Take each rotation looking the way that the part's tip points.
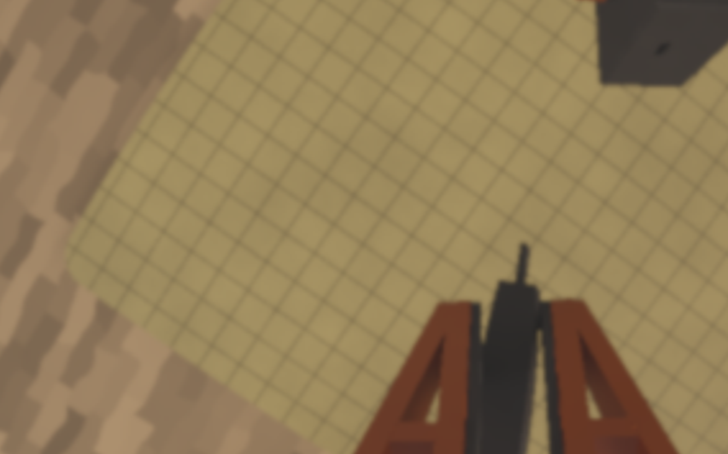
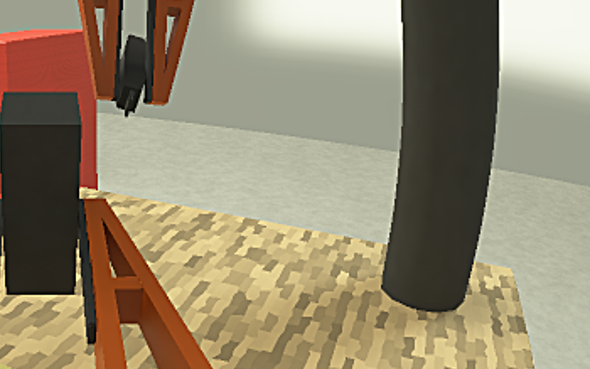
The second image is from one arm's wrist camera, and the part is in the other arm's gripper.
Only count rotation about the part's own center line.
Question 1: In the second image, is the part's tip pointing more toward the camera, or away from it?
Toward
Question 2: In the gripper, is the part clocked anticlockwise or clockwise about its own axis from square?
Anticlockwise
